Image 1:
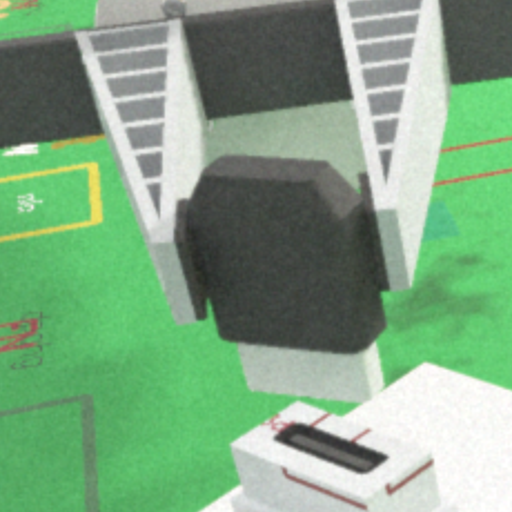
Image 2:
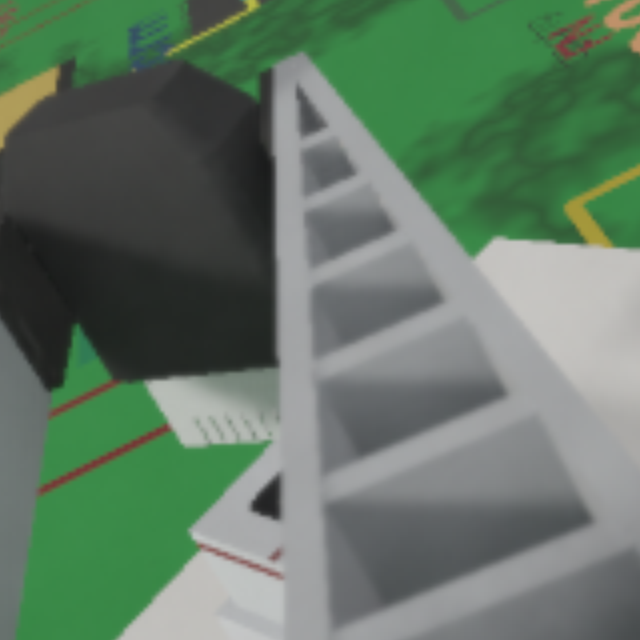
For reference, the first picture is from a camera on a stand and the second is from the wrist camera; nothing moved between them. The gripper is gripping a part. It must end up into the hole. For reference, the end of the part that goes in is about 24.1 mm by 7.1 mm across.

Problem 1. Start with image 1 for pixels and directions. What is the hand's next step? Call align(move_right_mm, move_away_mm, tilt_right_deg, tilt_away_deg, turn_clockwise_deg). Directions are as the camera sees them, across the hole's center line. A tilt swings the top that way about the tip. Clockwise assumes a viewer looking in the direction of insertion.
align(0.0, 0.0, 0, 0, 18)
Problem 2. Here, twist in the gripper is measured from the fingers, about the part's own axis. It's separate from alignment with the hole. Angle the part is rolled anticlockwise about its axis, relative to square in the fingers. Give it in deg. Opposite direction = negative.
-29
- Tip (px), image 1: (316, 387)
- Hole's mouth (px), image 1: (329, 447)
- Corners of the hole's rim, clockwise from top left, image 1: (268, 439), (297, 420), (393, 456), (364, 476)
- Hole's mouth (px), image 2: (335, 508)
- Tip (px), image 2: (281, 418)
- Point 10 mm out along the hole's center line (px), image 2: (293, 436)
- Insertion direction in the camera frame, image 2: [0.46, 0.83, 0.32]
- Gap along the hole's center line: 0.0125 m
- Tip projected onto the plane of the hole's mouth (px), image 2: (334, 508)
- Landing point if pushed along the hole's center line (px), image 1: (330, 447)
